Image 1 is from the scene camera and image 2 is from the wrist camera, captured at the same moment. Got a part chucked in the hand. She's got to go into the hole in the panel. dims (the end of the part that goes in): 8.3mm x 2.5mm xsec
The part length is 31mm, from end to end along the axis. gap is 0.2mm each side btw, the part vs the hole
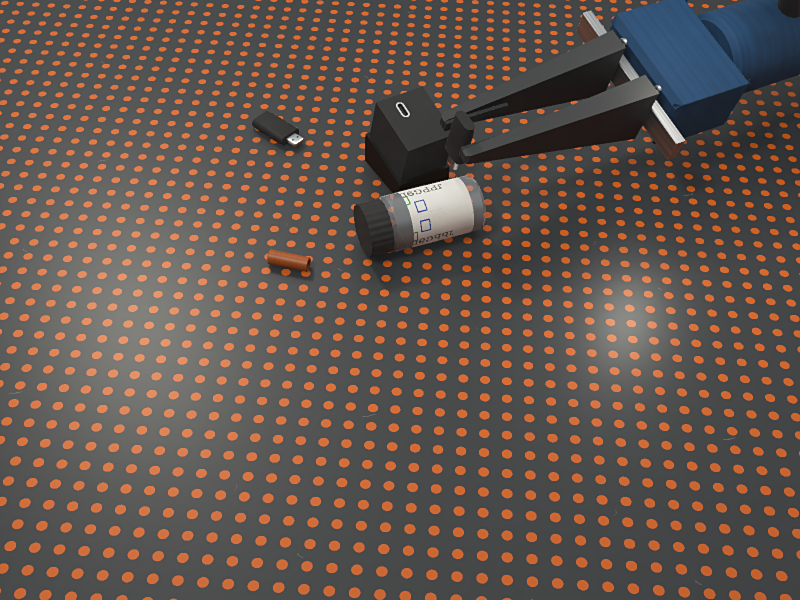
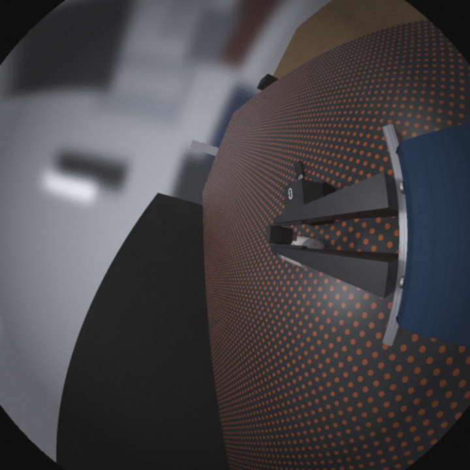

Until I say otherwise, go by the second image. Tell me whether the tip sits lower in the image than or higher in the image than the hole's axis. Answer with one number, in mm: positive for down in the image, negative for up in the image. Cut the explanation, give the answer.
+39.7
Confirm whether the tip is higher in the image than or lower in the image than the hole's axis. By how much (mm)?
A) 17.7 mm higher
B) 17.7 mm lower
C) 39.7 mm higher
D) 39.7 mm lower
D
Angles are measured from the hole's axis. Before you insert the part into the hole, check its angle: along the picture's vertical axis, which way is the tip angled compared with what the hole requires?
Down
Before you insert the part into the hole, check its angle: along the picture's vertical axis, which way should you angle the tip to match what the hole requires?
Up
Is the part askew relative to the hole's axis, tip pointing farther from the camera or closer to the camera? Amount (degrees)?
4 deg farther
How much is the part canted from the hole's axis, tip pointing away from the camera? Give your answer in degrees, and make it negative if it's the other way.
+4
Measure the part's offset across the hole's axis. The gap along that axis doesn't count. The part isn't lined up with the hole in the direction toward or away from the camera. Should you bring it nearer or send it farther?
Farther
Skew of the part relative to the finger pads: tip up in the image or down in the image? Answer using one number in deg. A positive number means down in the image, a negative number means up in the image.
+5
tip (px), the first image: (452, 164)
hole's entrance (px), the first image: (402, 109)
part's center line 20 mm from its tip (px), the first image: (460, 136)
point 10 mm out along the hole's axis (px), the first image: (405, 97)
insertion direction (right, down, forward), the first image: [-0.14, 0.49, 0.86]
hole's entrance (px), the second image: (290, 193)
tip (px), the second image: (296, 237)
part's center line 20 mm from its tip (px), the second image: (279, 235)
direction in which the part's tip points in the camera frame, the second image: [0.91, 0.10, 0.41]
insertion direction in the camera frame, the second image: [0.94, 0.00, 0.34]
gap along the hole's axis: 0.6 mm
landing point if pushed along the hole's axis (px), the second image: (296, 237)
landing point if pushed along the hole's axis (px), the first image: (451, 165)
